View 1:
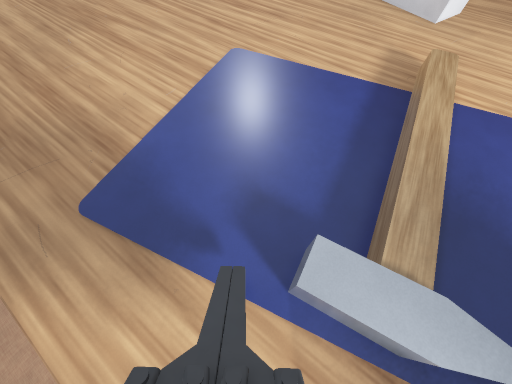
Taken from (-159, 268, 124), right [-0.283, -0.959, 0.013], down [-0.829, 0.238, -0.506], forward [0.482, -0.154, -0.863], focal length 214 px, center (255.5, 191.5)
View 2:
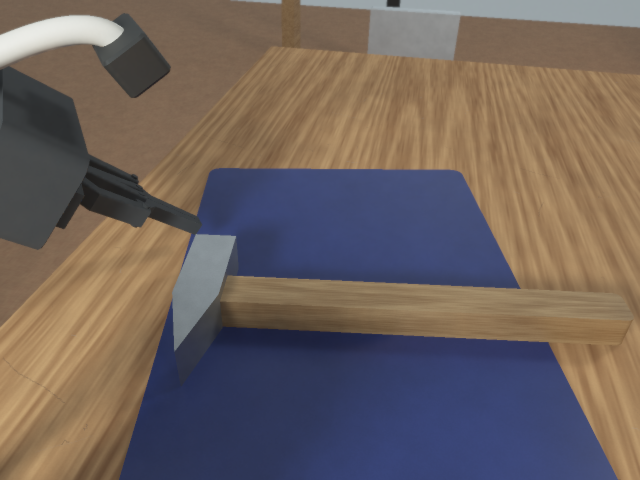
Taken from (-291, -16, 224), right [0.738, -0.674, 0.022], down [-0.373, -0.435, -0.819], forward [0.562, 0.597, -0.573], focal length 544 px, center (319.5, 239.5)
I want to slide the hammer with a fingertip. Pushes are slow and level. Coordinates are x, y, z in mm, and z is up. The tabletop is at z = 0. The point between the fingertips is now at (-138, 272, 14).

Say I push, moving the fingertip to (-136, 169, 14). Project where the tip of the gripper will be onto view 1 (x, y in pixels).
(409, 215)

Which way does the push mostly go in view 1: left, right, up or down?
right

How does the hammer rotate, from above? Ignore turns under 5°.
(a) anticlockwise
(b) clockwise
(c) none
b

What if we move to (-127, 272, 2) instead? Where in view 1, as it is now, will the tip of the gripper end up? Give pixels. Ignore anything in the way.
(230, 257)

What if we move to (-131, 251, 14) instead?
(269, 246)

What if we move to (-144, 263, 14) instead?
(253, 280)

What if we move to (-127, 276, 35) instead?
(214, 240)

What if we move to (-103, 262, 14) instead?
(236, 206)
